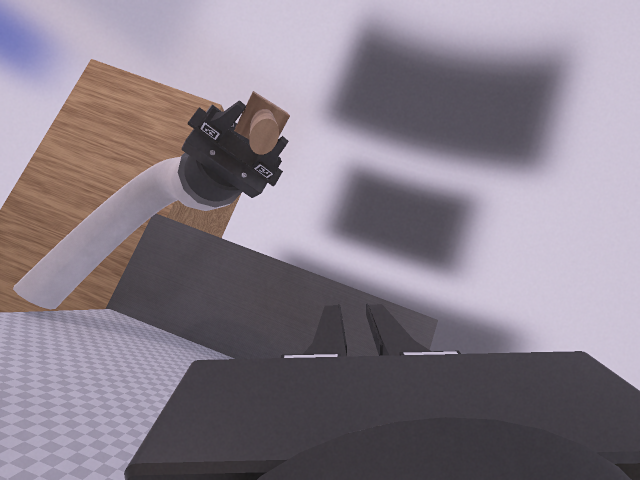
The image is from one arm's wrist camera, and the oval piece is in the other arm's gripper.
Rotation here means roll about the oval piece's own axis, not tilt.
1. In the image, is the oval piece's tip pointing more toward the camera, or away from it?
toward

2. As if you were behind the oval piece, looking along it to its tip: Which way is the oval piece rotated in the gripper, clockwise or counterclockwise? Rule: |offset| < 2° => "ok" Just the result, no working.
clockwise

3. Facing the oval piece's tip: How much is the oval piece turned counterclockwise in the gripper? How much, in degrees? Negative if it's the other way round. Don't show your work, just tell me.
8.9

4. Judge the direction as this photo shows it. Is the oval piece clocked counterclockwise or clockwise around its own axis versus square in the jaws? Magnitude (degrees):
8.9° counterclockwise
